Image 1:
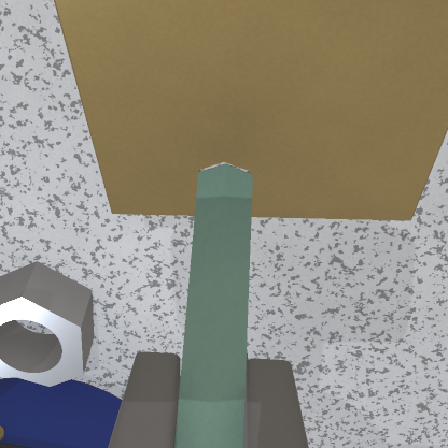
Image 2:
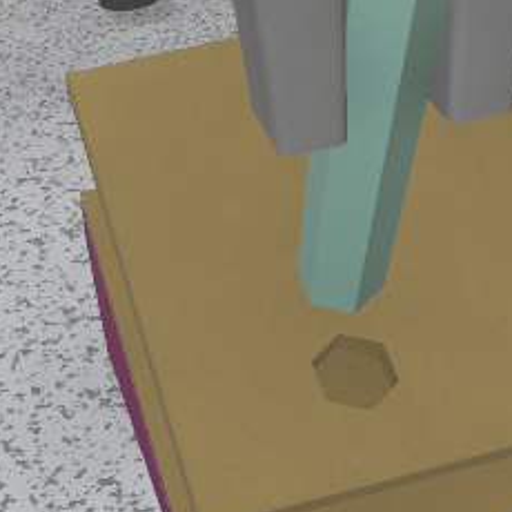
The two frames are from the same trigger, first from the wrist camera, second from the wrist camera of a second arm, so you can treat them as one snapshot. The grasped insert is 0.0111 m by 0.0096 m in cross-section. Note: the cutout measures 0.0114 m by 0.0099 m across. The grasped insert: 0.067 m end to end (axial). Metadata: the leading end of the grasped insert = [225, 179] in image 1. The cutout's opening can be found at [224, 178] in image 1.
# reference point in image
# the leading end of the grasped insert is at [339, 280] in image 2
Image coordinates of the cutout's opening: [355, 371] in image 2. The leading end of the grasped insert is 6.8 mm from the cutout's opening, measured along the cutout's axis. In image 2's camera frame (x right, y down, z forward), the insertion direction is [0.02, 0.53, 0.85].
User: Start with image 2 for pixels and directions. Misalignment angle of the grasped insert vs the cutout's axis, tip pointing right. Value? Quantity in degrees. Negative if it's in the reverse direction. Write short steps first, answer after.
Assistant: Tip at [339, 280]
30 mm back along its center line: [364, 129]
If it were straight, that would be at [372, 134]
The difference has a component of 8.4 px left
At about 9.59 px/mm, that's 8.4 / 9.59 = 0.9 mm
Its back end leans asin(0.9 / 30) = 2° that way, so its tip points right
So: +2
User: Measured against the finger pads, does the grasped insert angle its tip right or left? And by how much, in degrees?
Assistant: Right, 1°
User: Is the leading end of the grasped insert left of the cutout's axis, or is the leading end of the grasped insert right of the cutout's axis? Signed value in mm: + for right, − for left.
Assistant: -4.7
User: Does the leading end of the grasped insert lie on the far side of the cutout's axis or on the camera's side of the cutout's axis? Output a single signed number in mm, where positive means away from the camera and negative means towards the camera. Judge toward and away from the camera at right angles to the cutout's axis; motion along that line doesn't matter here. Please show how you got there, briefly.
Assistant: Image 2: tip at [339, 280], cutout at [355, 371]
Image 1: tip at [225, 179], cutout at [224, 178]
Let g be the gap along the axis, d the offset away from image 2's camera, and s the offset to the right in image 2
s ≈ -4.7 mm
In image 2 it looks 10.6 mm out along the axis: 0.46 g + 0.89 d + 0.03 s = 10.6
In image 1 it looks 0.1 mm out along the axis: 0.83 g - 0.49 d + 0.29 s = 0.1
Solving: g = 6.8 mm, d = 8.5 mm
So: +8.5
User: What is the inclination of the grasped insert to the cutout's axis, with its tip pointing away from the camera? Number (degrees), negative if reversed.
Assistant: -1
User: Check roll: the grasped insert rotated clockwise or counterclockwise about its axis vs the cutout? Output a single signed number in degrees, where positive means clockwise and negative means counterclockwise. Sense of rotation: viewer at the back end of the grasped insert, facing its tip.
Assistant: +2
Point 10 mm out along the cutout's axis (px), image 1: [222, 222]
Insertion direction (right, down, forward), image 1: [0.08, -0.85, 0.52]
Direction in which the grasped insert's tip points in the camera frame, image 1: [0.10, -0.83, 0.54]
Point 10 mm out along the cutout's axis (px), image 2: [365, 334]
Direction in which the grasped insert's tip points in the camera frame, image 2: [0.05, 0.55, 0.84]
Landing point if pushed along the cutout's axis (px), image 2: [333, 306]
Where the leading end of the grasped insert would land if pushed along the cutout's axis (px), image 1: [226, 149]
